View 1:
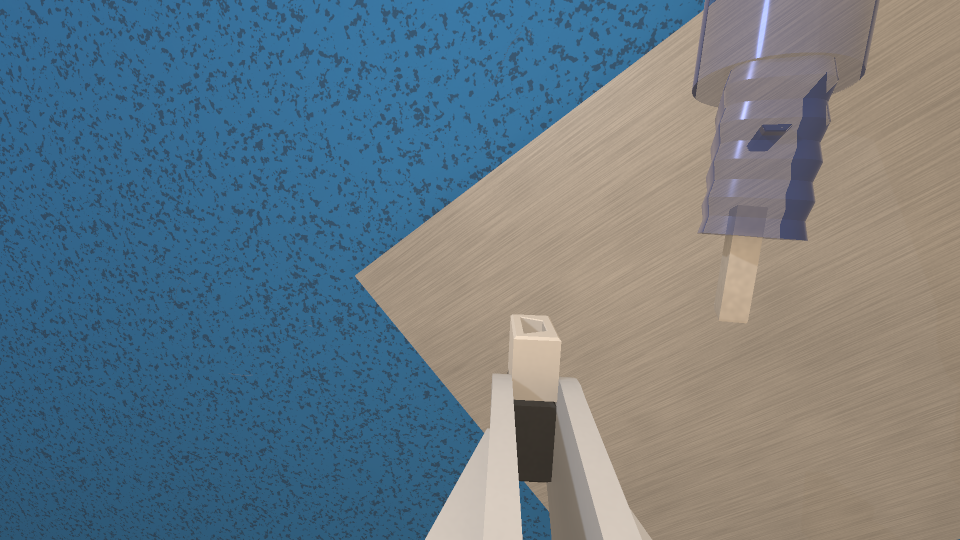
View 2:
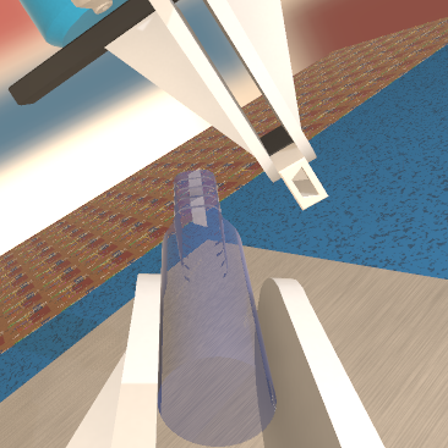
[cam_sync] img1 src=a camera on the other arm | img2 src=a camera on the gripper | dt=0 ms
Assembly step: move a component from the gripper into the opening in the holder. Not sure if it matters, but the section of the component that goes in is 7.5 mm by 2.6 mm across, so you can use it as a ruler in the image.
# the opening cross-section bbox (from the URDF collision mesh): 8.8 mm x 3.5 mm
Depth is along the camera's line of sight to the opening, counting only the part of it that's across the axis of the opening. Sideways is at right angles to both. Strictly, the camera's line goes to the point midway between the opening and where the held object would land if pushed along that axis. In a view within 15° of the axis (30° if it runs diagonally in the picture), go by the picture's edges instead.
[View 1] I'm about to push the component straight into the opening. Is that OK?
Not yet. Tilt the component's rear end 2° toward the camera, pivoting on its tip. Twist it 25° counterclockwise, as seen from its rear end. Shift the component 24.0 mm left and 11.5 mm away from the camera. Then guide it straight in.
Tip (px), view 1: [729, 316]
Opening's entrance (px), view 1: [533, 324]
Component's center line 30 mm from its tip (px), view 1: [779, 24]
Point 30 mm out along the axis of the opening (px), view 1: [544, 130]
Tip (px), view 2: [195, 182]
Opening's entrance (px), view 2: [304, 185]
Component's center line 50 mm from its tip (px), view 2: [214, 378]
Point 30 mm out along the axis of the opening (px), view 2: [350, 260]
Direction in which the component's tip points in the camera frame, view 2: [0.03, -0.45, 0.89]
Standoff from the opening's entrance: 7.5 mm
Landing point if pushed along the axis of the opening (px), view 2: [193, 168]
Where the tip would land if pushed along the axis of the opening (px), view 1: [720, 380]
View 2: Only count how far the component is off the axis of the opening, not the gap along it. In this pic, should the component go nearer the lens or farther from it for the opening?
Farther
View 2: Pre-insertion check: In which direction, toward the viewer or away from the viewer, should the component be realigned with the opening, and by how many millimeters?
Away from the viewer, 14.4 mm
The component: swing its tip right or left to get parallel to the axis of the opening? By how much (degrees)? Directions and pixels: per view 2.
Left, 2°
